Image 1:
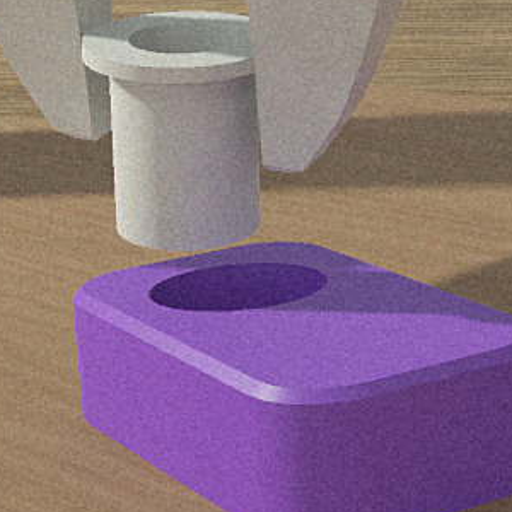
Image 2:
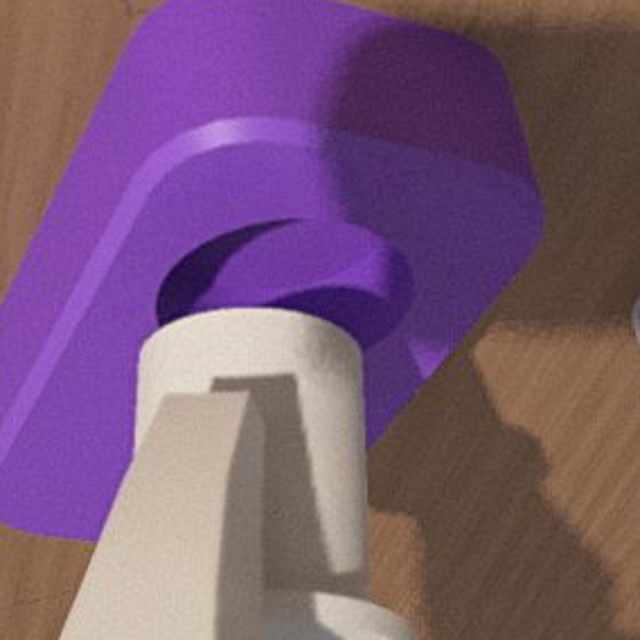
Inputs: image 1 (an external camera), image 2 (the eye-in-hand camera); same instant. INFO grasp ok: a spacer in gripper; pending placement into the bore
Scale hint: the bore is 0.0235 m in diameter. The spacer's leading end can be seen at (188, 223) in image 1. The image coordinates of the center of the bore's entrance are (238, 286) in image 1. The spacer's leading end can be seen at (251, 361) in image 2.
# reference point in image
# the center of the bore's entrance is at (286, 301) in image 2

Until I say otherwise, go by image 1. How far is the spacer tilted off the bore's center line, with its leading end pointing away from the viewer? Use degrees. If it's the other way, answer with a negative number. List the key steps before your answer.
Leading end at (188, 223)
20 mm back along its center line: (183, 77)
If it were straight, that would be at (176, 72)
The difference has a component of 3.6 px toward the viewer
At about 1.2 px/mm, that's 3.6 / 1.2 = 3.0 mm
Its tail end leans asin(3.0 / 20) = 9° that way, so its leading end points away from the viewer
So: 9

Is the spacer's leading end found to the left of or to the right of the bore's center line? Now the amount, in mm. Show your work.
Leading end at (188, 223), bore at (238, 286)
Gap along the axis ≈ 9.0 mm
Pushed straight in, it lands at (194, 290)
Its miss has a component of 44.6 px to the left
Scale that way ≈ 7.68 px/mm
Offset = 44.6 / 7.68 = 5.8 mm
So: 5.8 mm left

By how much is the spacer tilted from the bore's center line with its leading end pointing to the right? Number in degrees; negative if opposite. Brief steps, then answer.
Leading end at (188, 223)
20 mm back along its center line: (183, 77)
If it were straight, that would be at (176, 72)
The difference has a component of 6.7 px to the right
At about 7.92 px/mm, that's 6.7 / 7.92 = 0.8 mm
Its tail end leans asin(0.8 / 20) = 2° that way, so its leading end points to the left
So: -2

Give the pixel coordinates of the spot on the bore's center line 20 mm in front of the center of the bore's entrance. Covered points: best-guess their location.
(227, 137)

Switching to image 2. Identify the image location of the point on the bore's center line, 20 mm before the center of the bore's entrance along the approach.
(309, 501)

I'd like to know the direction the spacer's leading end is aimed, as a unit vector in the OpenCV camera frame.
[-0.03, -0.81, 0.58]

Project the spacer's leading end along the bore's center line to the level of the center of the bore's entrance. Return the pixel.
(242, 275)
